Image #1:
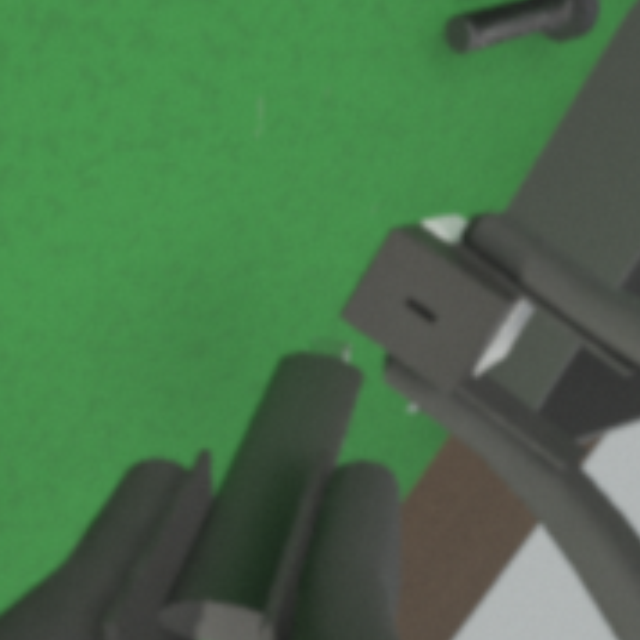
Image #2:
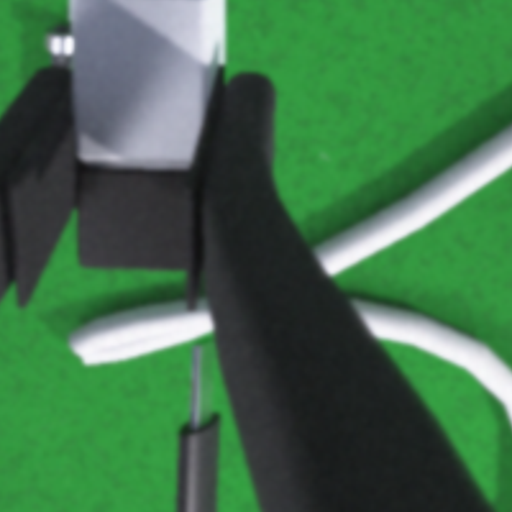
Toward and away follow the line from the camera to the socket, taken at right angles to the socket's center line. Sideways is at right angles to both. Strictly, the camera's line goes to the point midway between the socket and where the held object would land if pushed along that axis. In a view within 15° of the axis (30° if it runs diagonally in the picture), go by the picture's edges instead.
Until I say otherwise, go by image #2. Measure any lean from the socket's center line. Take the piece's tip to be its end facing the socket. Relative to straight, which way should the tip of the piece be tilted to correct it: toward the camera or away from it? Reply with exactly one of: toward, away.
toward

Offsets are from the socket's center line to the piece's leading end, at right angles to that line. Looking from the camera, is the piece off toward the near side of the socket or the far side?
Far side

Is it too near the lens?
No

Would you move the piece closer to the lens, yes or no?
Yes

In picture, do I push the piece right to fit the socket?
No

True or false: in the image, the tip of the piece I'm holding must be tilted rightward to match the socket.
False

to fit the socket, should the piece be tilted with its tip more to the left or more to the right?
left

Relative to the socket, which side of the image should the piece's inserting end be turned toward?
Left
